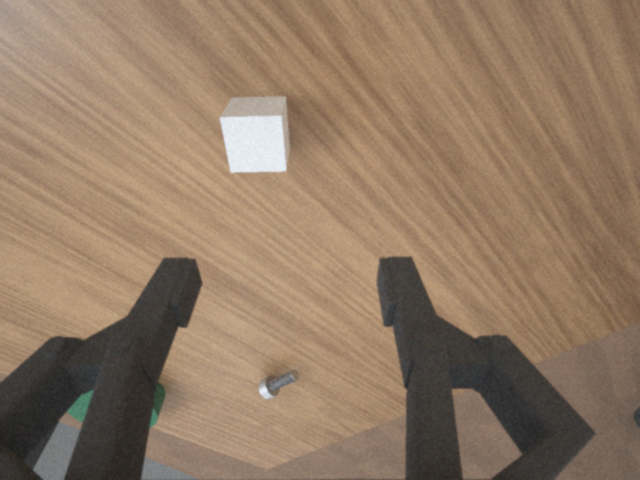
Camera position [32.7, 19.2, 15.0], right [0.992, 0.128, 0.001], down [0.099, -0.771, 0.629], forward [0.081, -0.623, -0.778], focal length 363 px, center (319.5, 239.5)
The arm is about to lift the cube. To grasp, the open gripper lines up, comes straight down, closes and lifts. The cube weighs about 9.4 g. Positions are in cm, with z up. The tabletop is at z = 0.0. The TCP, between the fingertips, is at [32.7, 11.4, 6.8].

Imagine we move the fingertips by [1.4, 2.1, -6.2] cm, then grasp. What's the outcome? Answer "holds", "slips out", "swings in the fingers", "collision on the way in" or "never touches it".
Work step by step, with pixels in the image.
Open fingertips: [268, 131] and [402, 130]
Their height above the table: 0.6 cm
Way in: a finger hits the cube at [260, 159].
Answer: collision on the way in
